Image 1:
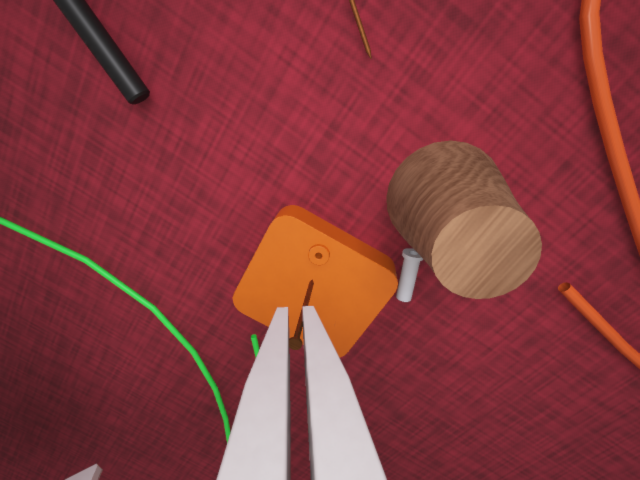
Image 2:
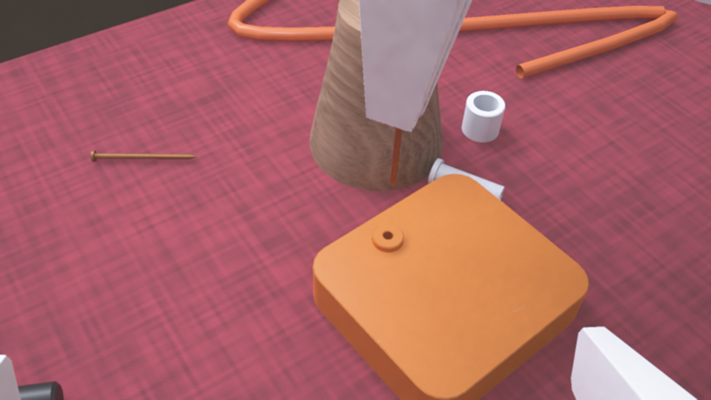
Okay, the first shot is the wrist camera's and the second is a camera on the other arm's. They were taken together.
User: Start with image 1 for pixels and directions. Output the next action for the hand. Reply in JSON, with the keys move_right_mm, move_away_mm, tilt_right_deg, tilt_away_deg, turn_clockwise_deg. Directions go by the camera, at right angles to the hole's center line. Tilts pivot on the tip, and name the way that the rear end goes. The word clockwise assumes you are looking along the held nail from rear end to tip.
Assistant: {"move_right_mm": -0.1, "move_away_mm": 0.3, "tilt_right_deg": 0, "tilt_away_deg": 0, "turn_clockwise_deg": 0}
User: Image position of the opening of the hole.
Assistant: (318, 256)
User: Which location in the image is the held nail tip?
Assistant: (312, 279)
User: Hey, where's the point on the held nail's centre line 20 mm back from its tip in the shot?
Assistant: (305, 306)
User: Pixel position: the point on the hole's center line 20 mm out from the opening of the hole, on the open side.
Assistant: (313, 276)
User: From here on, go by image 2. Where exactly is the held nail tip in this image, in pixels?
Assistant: (392, 187)
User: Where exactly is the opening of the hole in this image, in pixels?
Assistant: (388, 235)
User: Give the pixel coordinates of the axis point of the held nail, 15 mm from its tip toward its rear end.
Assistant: (396, 153)
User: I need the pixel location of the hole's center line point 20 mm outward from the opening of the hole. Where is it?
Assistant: (392, 195)
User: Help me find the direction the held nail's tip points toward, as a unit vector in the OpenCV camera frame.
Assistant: [-0.03, 0.66, 0.75]
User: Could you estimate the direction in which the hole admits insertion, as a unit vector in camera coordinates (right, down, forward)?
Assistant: [-0.03, 0.66, 0.75]
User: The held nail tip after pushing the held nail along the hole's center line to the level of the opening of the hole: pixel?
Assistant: (387, 234)
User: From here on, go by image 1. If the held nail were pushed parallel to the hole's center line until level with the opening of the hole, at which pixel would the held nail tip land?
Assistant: (318, 255)
